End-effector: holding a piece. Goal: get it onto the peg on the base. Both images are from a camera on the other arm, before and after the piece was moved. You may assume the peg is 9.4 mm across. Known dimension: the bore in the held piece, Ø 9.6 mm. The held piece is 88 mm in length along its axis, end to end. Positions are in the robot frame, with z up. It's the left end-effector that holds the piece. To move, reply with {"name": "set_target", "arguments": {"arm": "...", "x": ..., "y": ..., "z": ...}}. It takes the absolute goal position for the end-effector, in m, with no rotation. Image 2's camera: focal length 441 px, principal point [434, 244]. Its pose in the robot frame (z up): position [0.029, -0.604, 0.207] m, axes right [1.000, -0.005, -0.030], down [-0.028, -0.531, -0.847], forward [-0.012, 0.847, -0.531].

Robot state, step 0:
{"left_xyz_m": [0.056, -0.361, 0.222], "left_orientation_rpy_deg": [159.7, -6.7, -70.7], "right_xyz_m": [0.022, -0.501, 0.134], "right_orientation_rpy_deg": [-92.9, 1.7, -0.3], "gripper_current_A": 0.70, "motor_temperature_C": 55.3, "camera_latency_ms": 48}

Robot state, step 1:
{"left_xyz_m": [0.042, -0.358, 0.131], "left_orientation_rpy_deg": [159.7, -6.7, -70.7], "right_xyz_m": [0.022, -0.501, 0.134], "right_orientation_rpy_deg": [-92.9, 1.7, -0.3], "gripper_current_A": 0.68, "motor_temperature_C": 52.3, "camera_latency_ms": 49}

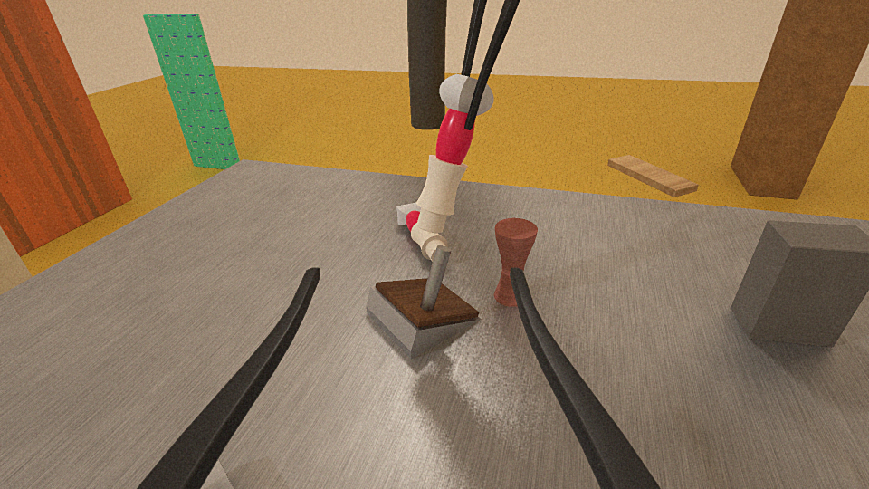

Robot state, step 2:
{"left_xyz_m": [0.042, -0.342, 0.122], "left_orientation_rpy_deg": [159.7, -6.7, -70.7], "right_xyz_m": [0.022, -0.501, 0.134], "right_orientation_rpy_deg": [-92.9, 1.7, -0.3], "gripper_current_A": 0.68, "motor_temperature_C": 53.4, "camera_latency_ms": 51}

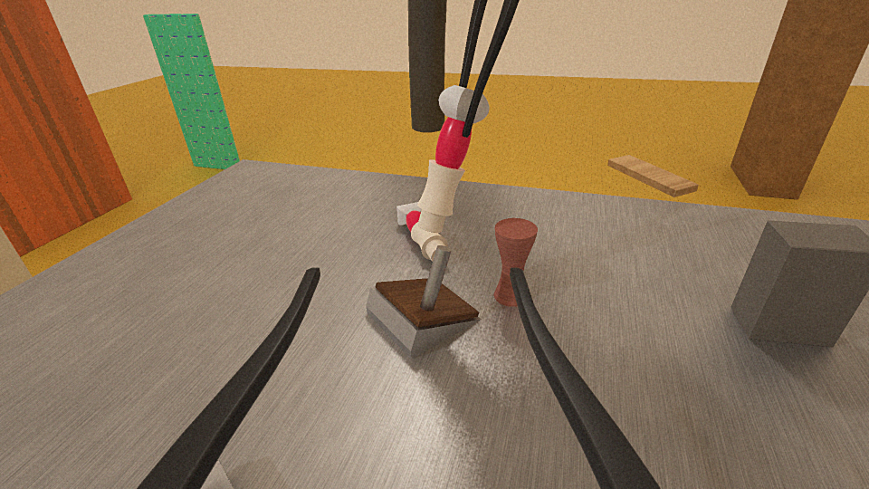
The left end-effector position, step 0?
[0.056, -0.361, 0.222]

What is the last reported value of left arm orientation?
[159.7, -6.7, -70.7]
